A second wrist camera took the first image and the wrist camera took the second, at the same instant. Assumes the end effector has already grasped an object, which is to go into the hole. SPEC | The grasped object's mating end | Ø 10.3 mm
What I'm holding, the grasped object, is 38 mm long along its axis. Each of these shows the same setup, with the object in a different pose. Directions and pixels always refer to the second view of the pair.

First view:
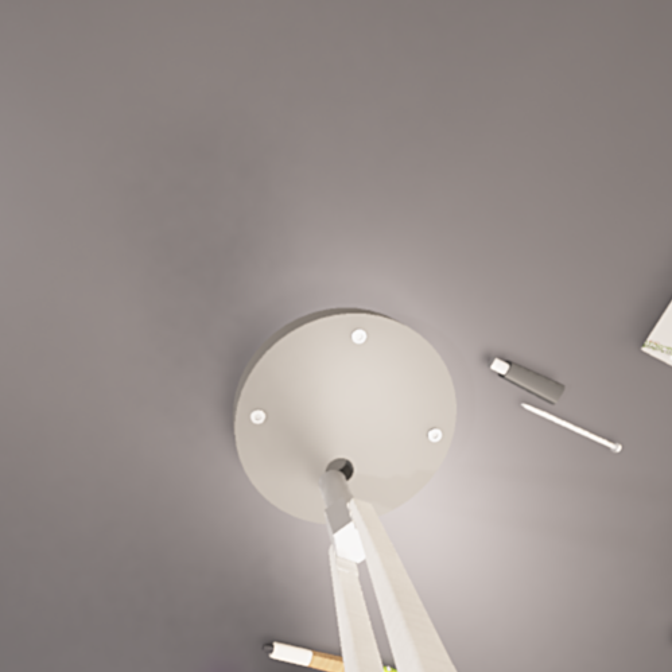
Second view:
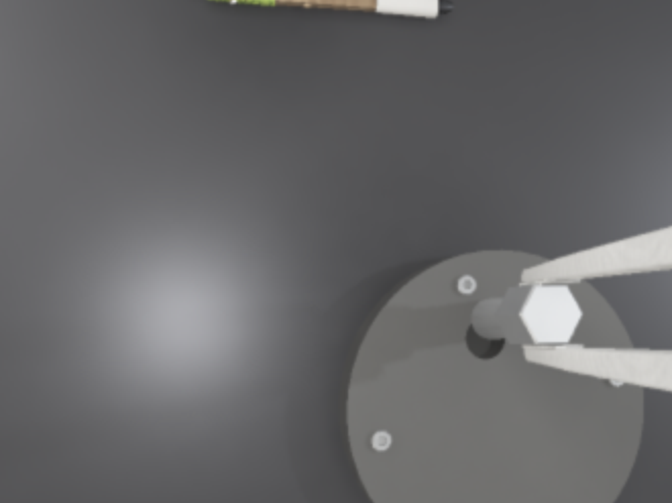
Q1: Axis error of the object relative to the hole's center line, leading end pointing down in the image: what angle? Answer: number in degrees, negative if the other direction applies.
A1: +2

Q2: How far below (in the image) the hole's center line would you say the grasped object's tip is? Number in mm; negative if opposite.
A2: -5.1
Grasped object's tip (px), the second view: (489, 318)
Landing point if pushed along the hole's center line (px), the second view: (489, 318)
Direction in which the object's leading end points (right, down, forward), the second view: [-0.29, 0.09, 0.95]
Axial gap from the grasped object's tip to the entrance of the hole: 0.3 mm

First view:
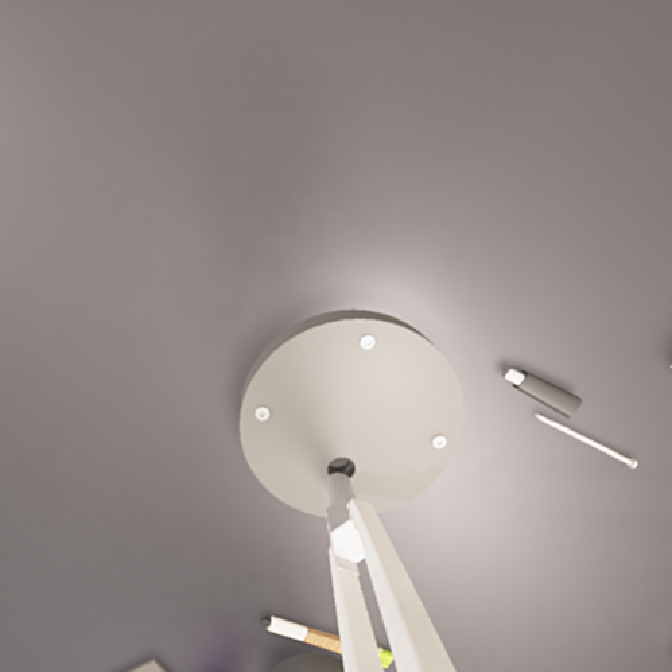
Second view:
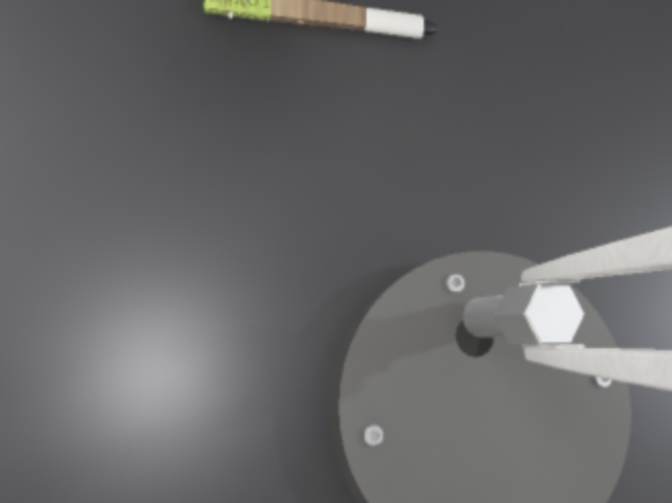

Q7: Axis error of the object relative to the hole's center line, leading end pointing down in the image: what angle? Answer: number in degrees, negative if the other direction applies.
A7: -7

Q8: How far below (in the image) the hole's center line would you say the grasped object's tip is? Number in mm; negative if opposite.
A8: -4.4
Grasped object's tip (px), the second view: (481, 317)
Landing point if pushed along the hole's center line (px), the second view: (474, 319)
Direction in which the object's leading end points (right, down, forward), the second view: [-0.37, 0.07, 0.93]
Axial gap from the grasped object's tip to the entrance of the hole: 4.5 mm

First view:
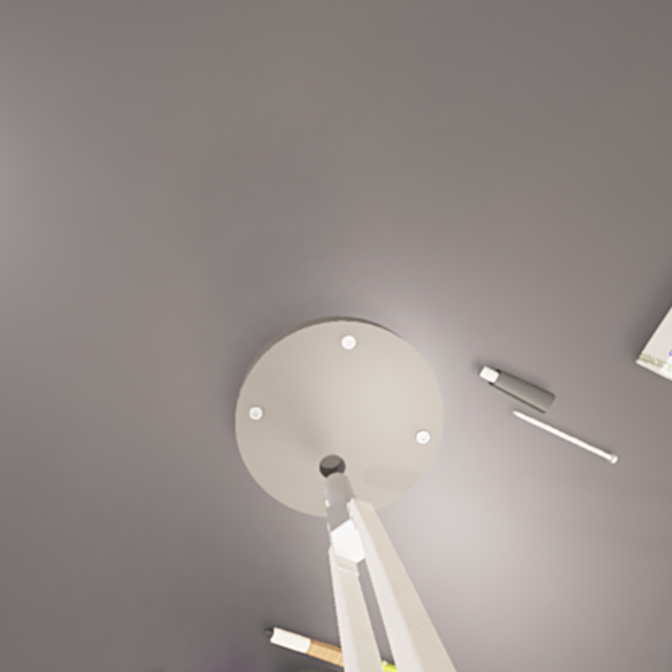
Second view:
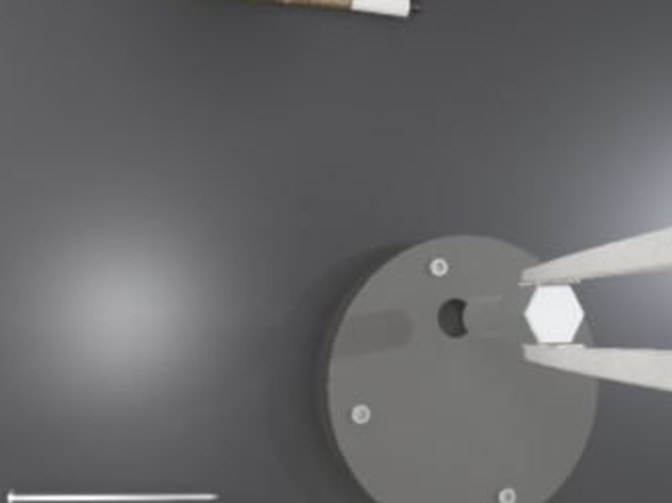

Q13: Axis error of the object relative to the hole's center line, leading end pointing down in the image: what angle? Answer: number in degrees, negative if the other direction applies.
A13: 0

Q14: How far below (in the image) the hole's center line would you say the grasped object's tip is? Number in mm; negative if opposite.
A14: 0.0
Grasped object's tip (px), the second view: (481, 317)
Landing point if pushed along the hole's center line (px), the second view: (455, 318)
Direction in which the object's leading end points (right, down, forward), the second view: [-0.37, 0.07, 0.93]
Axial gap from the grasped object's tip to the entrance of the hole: 16.1 mm

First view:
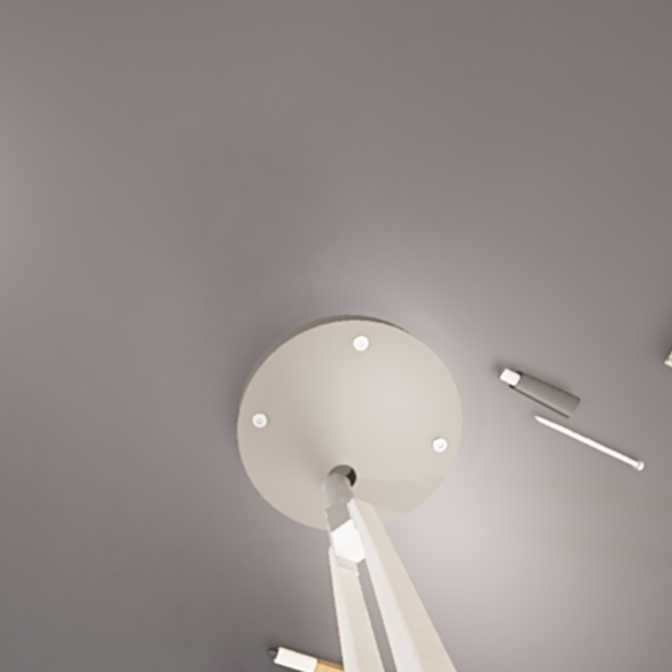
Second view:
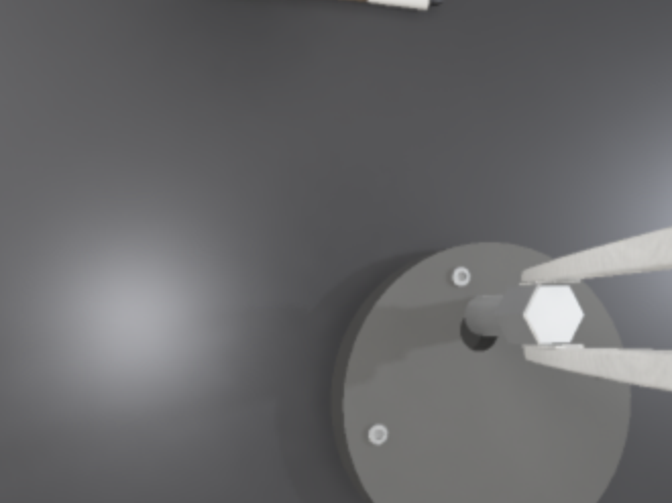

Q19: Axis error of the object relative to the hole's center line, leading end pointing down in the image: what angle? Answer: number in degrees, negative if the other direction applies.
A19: -1

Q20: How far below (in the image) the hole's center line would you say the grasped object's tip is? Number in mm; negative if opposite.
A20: -3.9
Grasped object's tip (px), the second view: (482, 315)
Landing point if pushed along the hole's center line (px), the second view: (482, 315)
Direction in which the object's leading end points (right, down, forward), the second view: [-0.35, 0.06, 0.93]
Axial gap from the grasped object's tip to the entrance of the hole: 0.2 mm
